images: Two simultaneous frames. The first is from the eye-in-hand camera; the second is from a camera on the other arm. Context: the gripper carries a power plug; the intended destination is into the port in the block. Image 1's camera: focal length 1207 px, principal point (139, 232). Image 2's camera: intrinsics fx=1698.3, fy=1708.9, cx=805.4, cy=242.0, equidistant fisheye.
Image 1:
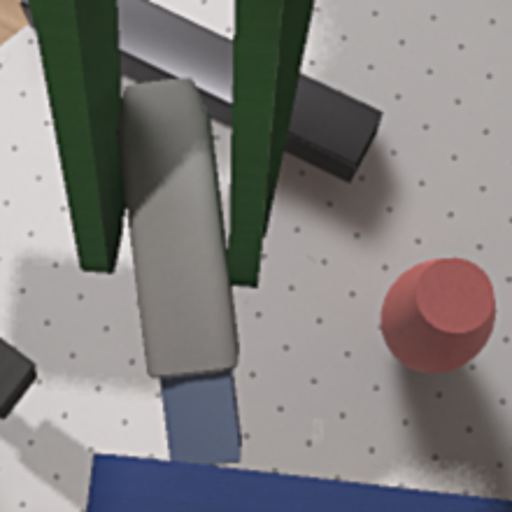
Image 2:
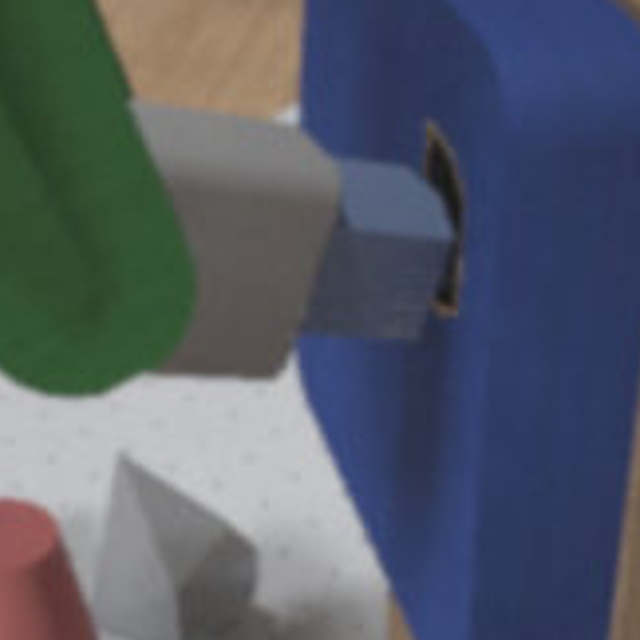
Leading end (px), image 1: (207, 453)
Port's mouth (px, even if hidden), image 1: (202, 470)
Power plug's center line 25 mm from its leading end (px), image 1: (185, 279)
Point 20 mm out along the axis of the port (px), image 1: (216, 328)
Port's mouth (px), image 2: (441, 228)
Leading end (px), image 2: (411, 264)
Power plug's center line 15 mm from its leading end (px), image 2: (263, 250)
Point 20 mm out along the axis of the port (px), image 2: (216, 248)
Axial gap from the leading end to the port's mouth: 2.5 mm
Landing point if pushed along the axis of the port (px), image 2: (438, 261)
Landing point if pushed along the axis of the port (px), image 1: (205, 471)
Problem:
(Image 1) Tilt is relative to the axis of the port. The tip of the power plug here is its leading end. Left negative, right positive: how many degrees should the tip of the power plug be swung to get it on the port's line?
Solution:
-13°
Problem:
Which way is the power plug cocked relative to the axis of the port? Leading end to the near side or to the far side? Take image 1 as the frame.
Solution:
Far side
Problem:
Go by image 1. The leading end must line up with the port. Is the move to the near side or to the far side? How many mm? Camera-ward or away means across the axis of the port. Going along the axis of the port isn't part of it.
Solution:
3.4 mm to the near side
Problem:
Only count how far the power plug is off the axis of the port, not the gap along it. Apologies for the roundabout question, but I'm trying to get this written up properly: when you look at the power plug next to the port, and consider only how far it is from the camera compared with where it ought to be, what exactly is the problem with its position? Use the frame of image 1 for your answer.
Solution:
It's too far from the camera
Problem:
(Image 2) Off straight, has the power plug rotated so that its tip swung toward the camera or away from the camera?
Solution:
Away from the camera
